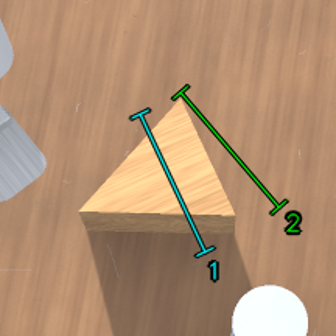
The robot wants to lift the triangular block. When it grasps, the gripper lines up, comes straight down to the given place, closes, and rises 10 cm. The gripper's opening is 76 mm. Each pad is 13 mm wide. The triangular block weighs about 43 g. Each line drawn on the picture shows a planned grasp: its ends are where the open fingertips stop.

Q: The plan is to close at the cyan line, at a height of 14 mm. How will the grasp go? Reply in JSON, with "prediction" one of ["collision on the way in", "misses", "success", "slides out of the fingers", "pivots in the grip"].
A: {"prediction": "success"}
